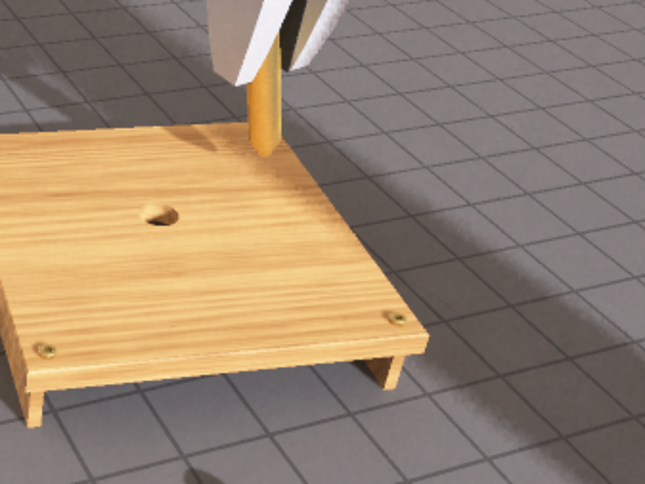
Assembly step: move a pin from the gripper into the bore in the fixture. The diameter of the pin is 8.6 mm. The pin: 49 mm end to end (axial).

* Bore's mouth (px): (158, 214)
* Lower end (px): (265, 153)
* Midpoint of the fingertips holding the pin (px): (260, 71)
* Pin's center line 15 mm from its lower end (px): (264, 106)
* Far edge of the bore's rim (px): (161, 203)
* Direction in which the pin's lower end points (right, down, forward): [0.14, 0.78, 0.61]
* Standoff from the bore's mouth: 9.4 mm
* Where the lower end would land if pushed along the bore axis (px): (259, 183)
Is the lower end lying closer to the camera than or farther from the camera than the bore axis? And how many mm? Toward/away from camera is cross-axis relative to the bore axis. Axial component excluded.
23.9 mm farther
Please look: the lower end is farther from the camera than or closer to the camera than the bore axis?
Farther
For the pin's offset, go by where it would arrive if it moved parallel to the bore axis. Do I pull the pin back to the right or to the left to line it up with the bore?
left
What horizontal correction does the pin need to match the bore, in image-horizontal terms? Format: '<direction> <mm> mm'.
left 24.4 mm
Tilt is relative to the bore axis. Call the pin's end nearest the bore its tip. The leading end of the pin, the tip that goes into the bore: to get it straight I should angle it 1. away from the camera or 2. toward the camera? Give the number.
2
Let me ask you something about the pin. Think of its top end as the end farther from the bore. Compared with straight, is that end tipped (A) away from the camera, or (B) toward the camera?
B
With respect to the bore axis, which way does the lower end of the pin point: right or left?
Right
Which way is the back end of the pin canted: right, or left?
It's canted left.
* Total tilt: 13°
